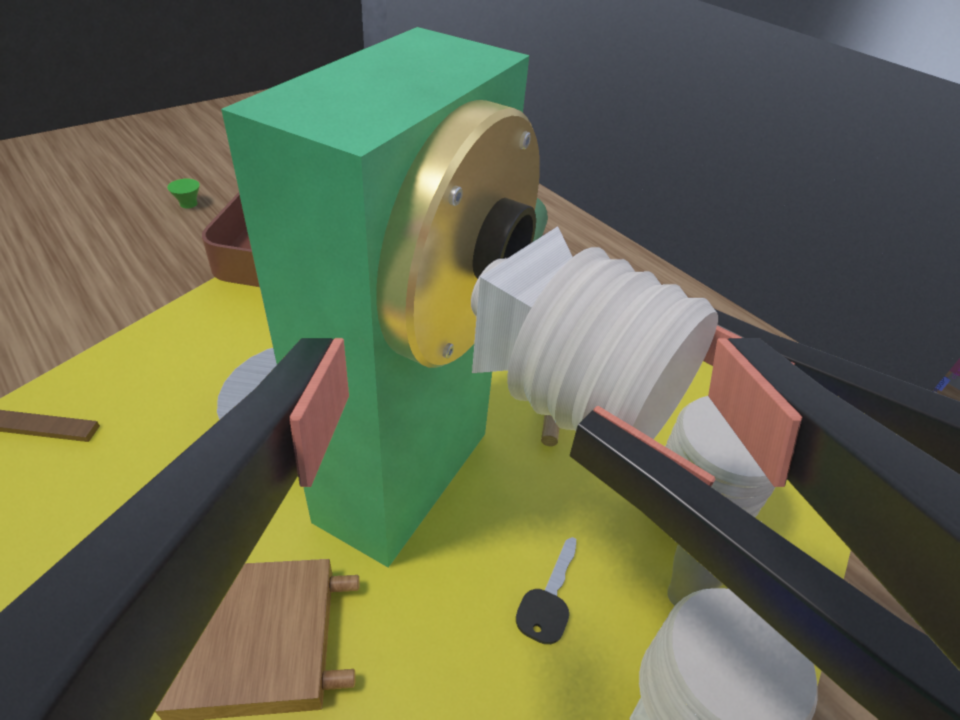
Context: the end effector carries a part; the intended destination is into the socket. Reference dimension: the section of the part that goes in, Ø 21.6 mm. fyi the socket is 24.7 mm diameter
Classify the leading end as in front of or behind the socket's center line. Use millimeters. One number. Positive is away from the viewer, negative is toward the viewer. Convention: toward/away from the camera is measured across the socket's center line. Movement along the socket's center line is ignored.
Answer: -18.3
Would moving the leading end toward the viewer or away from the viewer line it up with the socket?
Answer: away
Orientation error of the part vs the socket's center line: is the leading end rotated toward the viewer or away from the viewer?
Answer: away
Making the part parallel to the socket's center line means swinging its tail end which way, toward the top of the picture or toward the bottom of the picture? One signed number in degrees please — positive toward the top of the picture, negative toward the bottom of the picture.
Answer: 7
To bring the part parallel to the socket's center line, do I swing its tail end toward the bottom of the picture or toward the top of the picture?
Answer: up
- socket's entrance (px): (517, 248)
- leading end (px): (491, 287)
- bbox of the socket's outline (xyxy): [501, 214, 533, 280]
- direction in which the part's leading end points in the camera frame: [-0.76, -0.48, 0.43]
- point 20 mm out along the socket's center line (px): (569, 266)
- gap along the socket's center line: 2.2 mm
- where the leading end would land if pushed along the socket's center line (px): (485, 285)
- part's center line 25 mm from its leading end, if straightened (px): (559, 314)
